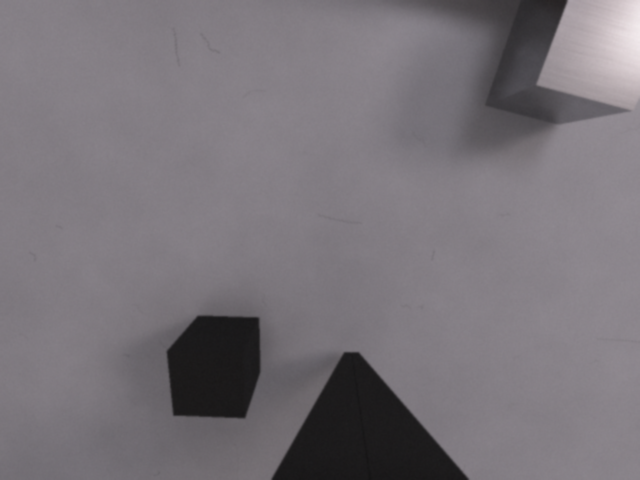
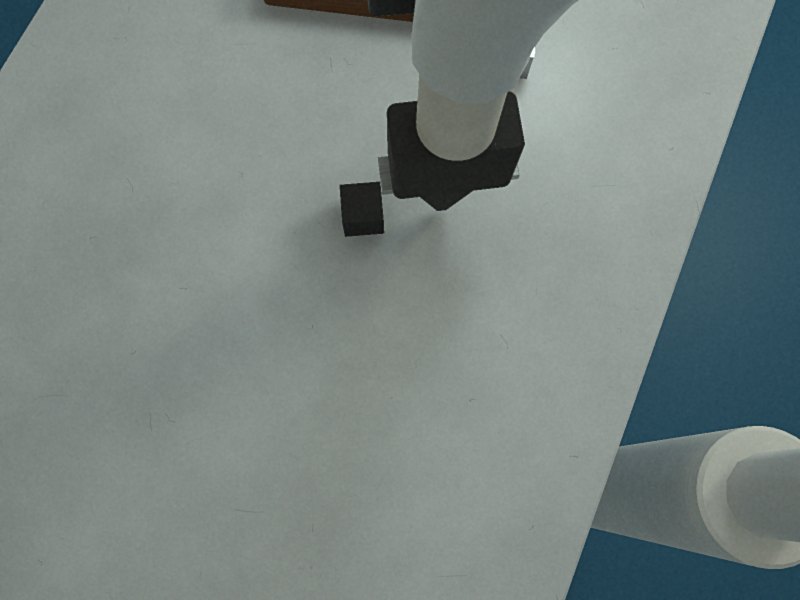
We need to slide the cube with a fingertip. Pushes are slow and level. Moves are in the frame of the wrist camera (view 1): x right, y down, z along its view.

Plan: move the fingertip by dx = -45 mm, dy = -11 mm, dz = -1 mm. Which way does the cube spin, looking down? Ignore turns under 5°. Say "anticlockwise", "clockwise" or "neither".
anticlockwise
